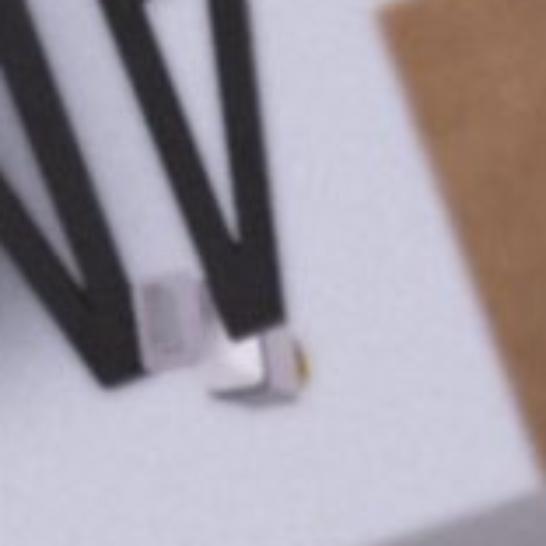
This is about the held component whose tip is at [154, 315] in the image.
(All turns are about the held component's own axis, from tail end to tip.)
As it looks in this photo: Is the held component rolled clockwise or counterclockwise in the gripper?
Clockwise
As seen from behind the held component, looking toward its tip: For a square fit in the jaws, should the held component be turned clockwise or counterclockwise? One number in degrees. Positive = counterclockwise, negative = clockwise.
-13
